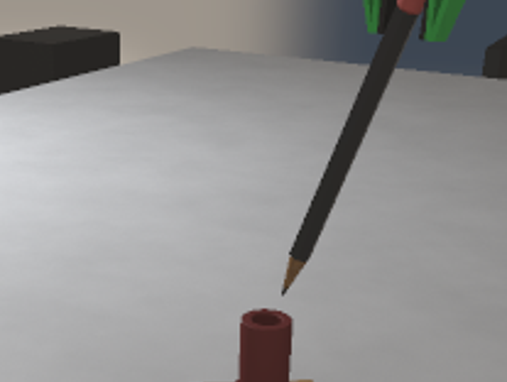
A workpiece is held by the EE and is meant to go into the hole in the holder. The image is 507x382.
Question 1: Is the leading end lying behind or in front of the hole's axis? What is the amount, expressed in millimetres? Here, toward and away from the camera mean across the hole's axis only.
Can't tell exactly from this view: probably between 4.0 mm in front and 6.0 mm behind. I'd look again from closer, or from another side.

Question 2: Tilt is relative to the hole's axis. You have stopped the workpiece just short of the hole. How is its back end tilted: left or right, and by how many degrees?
Right, 16.6°

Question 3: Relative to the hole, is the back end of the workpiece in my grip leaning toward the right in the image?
Yes

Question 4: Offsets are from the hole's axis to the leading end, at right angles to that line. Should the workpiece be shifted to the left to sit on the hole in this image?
Yes

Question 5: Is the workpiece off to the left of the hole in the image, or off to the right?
It's off to the right.

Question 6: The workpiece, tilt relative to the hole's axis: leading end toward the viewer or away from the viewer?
Away

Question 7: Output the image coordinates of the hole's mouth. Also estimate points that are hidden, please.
(267, 318)

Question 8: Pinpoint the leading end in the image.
(282, 295)

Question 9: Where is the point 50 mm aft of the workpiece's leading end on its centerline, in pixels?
(331, 183)

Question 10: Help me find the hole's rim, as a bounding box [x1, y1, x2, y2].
[252, 312, 282, 325]

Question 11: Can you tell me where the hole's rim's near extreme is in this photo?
(266, 325)

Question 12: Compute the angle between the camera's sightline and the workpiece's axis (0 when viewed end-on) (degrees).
56.3°

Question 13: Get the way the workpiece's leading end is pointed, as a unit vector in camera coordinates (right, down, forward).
[-0.31, 0.72, 0.62]

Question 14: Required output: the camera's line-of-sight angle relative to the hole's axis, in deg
66.3°

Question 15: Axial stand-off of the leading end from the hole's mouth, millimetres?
7.8 mm

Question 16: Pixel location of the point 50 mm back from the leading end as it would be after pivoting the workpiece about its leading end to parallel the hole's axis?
(290, 162)

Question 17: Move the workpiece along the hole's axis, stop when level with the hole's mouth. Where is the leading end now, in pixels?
(280, 314)
